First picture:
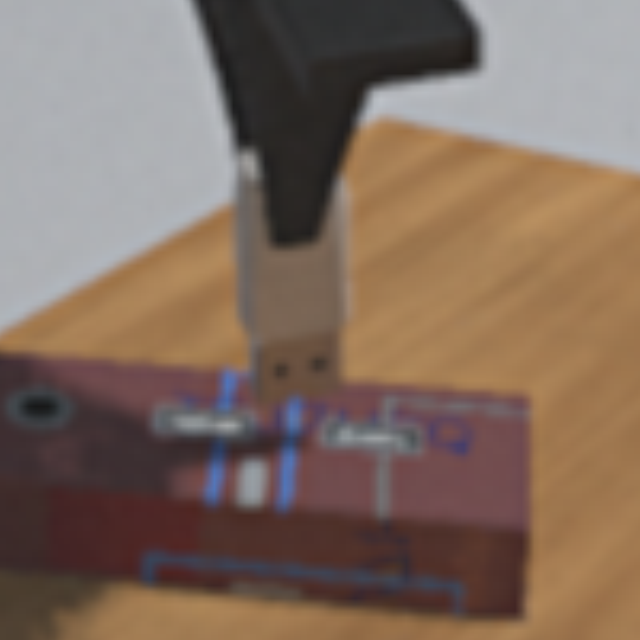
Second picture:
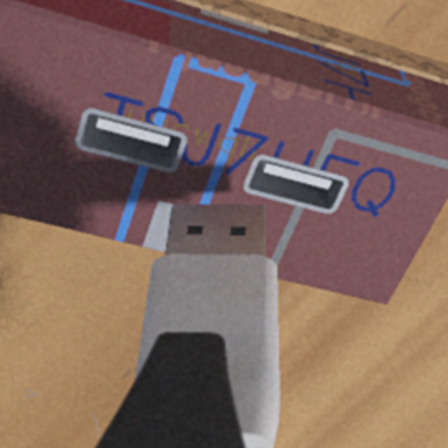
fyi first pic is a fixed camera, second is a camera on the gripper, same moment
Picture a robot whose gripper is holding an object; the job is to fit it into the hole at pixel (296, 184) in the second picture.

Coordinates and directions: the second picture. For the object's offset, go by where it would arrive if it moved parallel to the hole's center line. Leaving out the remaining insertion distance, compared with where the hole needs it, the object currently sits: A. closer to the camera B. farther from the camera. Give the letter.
A

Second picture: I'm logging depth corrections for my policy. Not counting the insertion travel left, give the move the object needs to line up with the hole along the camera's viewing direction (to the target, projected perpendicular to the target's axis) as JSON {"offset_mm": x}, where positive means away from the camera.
{"offset_mm": 2}

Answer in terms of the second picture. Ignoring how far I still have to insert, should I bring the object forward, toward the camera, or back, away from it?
I should bring it back.

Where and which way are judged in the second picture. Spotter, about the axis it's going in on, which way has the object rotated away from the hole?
Counterclockwise

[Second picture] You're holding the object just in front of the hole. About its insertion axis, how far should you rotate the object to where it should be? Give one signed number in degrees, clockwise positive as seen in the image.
+19°

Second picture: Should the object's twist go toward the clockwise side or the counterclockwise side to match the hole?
clockwise

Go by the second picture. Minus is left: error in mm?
-11 mm

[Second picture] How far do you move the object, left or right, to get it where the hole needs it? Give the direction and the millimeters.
11 mm right

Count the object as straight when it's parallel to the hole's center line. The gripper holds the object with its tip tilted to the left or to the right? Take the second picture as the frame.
The tip is tilted to the right.

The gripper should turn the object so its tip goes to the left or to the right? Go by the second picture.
So the tip goes to the left.
